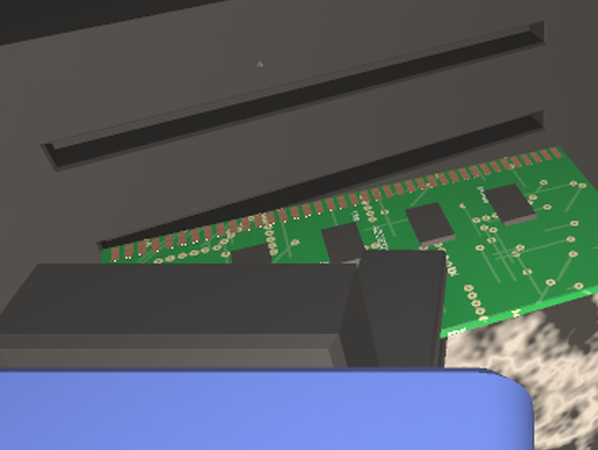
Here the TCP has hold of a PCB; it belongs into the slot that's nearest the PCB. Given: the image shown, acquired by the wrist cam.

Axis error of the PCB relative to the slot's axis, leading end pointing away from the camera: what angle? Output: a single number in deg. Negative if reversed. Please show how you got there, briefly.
If it were straight, the PCB would be seen about 36° from end-on
It's seen about 34° from end-on
Its back end leans 36 - 34 = 2° towards the camera, so its leading end points away from the camera
Final answer: 2

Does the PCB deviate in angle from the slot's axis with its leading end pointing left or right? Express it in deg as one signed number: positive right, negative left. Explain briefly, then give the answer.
Leading end at (350,196)
10 mm back along its center line: (362,228)
If it were straight, that would be at (370,227)
The difference has a component of 7.0 px left
At about 6.1 px/mm, that's 7.0 / 6.1 = 1.1 mm
Its back end leans asin(1.1 / 10) = 6° that way, so its leading end points right
Final answer: 6
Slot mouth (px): (349,178)
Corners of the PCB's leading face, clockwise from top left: (114,246), (549,147), (549,154), (118,253)
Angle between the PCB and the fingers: 22°
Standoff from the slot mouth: 5.2 mm
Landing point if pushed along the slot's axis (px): (341,181)
